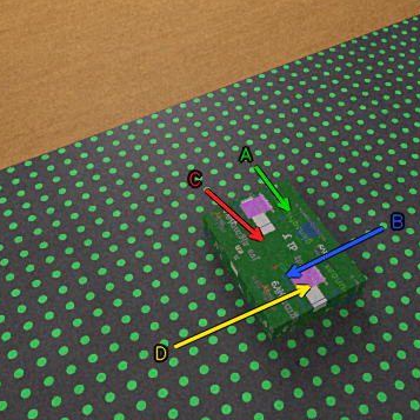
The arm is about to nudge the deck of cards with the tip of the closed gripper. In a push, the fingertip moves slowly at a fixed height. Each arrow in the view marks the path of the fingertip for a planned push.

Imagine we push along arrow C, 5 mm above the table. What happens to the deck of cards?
It slides along with almost no turn.
